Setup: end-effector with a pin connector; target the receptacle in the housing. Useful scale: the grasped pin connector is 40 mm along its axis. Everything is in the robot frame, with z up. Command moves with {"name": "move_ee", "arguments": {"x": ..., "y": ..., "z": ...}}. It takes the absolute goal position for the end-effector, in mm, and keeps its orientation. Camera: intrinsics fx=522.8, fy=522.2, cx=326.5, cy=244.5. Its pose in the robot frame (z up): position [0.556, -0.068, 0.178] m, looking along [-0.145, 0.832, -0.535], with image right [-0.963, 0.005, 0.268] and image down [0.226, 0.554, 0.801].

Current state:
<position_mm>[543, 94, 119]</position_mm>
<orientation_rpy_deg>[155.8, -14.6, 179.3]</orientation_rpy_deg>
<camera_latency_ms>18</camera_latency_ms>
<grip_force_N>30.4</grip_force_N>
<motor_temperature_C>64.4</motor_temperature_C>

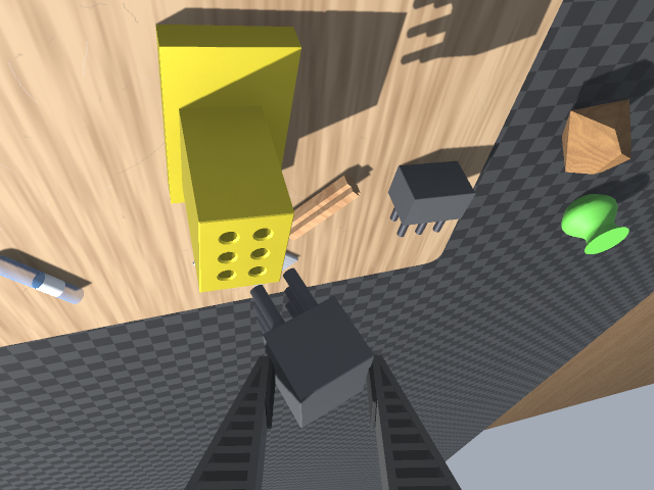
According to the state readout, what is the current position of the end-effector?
[543, 94, 119]
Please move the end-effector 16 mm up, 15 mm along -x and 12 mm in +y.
{"name": "move_ee", "arguments": {"x": 528, "y": 106, "z": 135}}
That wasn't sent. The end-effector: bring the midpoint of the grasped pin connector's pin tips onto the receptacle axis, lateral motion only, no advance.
{"name": "move_ee", "arguments": {"x": 550, "y": 96, "z": 119}}
